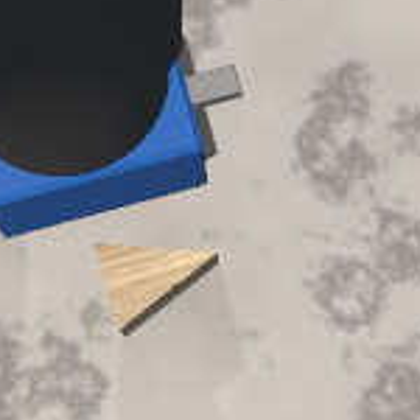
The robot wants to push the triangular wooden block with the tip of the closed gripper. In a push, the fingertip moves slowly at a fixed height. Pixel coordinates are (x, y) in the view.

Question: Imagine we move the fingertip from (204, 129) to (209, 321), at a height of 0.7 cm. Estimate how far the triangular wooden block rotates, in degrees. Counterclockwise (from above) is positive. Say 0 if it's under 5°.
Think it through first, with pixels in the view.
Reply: In the view, it goes mostly down.
The center of mass is at (145, 280).
The push's line passes right of the center of mass.
Pushing down, right of the center of mass, turns it clockwise.
Answer: -59
